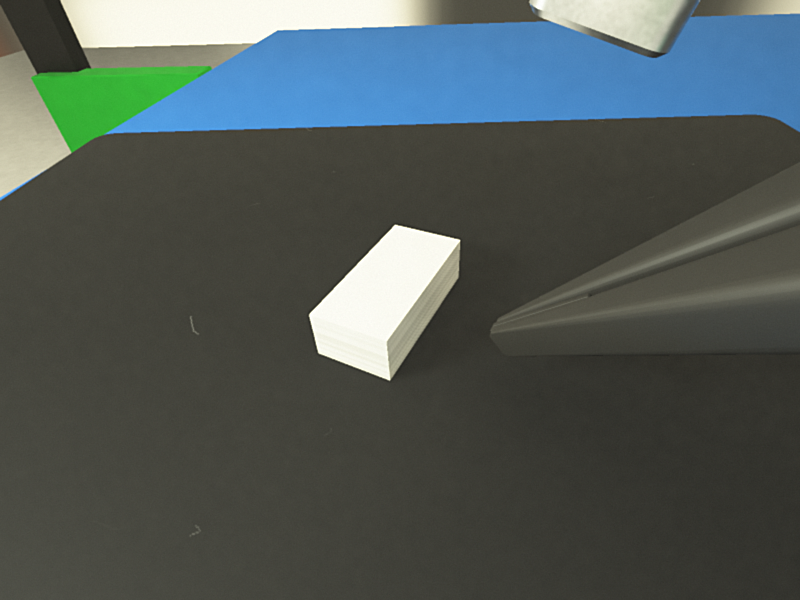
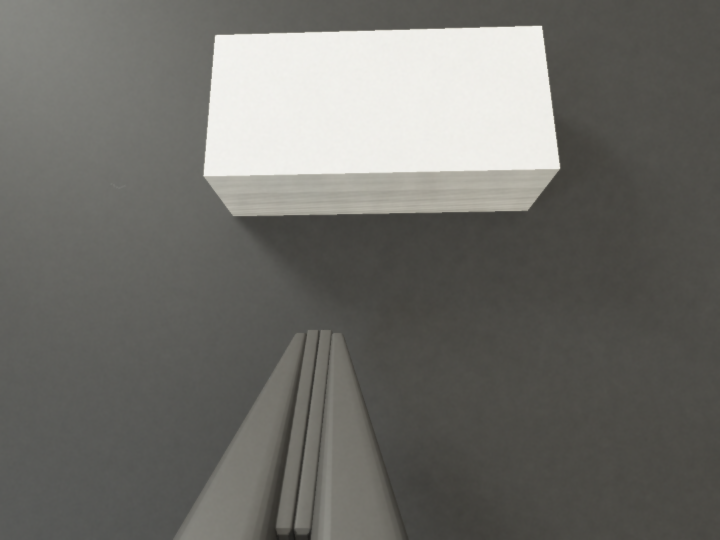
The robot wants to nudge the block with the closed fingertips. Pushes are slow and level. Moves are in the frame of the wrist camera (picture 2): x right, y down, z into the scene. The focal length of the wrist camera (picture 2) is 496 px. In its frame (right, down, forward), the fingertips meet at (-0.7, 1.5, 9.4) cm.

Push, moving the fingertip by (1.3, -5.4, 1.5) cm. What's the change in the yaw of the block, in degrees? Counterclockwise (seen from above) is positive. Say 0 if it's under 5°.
0
